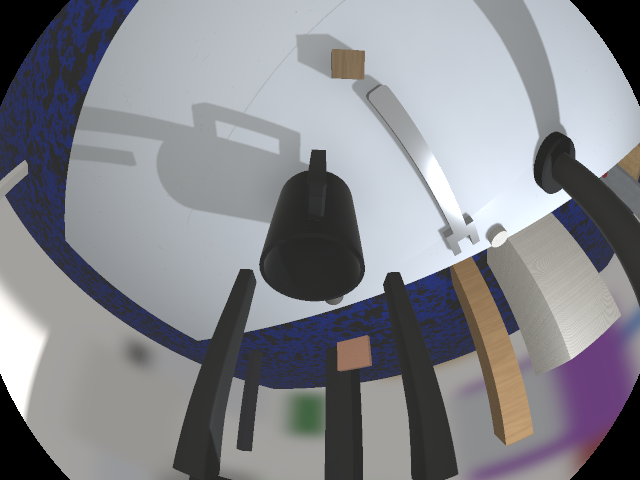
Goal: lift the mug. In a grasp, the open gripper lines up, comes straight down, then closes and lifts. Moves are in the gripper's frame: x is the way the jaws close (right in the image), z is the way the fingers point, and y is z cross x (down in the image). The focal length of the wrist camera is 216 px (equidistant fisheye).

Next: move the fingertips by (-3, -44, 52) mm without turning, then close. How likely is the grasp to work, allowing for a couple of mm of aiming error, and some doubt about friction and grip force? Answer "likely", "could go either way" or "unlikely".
likely

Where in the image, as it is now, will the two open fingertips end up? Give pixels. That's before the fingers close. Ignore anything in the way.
(258, 178) and (378, 180)

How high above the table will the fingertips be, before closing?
61 mm

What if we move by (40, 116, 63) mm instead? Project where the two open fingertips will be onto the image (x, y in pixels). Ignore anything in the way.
(317, 295) and (384, 295)

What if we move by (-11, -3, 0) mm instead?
(237, 272) and (368, 276)
